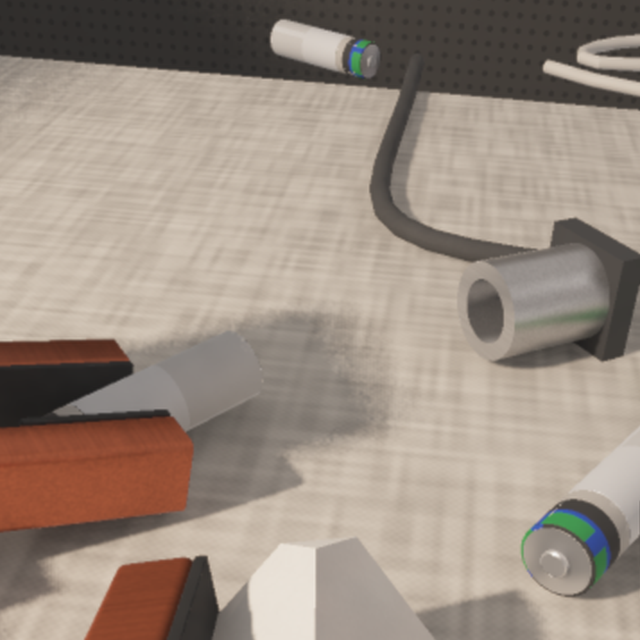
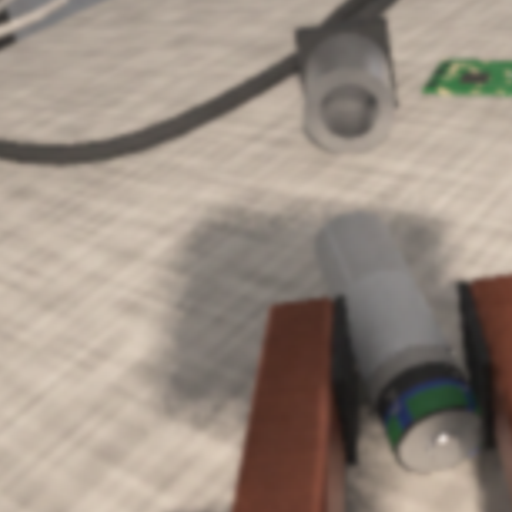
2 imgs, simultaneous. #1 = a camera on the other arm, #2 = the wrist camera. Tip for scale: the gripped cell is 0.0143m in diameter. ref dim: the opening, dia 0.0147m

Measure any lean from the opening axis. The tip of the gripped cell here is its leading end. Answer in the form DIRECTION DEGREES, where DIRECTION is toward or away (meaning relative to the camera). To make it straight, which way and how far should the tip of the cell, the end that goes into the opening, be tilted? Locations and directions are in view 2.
away 5
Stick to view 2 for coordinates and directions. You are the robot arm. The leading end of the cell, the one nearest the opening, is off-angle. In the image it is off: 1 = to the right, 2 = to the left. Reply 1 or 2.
2
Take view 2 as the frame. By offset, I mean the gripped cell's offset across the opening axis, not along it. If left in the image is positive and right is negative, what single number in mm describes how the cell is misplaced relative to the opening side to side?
+1.1 mm
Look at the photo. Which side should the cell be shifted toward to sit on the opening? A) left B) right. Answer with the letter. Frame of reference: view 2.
B
